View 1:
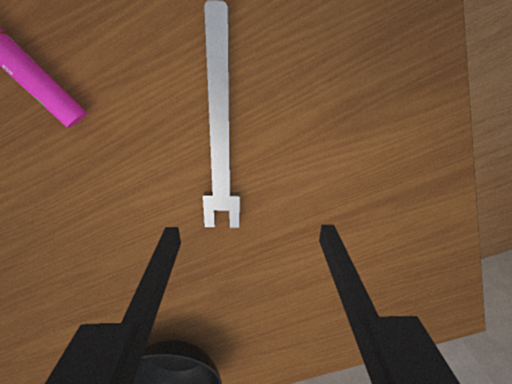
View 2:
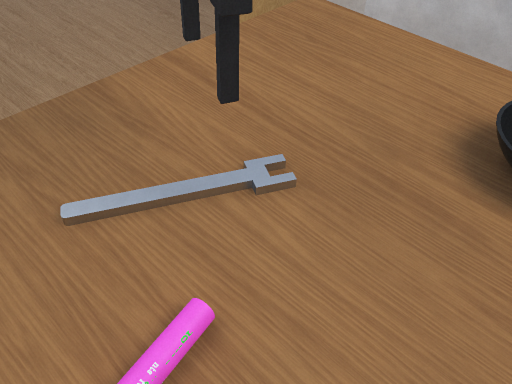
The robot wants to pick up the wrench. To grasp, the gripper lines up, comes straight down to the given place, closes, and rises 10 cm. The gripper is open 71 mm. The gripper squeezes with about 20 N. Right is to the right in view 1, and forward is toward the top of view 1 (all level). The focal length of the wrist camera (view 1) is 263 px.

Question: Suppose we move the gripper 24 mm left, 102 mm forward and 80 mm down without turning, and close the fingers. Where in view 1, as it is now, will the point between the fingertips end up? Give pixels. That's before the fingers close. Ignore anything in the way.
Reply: (207, 11)

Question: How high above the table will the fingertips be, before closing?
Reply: 2 mm

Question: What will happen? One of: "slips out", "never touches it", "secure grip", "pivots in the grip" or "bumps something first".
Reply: secure grip

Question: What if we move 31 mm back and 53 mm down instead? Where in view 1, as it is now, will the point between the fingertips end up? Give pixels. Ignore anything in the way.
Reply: (250, 222)

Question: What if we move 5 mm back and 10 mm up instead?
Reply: (250, 252)

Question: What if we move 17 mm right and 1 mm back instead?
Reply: (282, 233)

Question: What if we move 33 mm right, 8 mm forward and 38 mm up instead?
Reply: (340, 276)

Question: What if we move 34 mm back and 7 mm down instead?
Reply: (250, 270)

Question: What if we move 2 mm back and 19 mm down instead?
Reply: (250, 216)

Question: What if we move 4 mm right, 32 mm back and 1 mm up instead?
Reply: (257, 279)
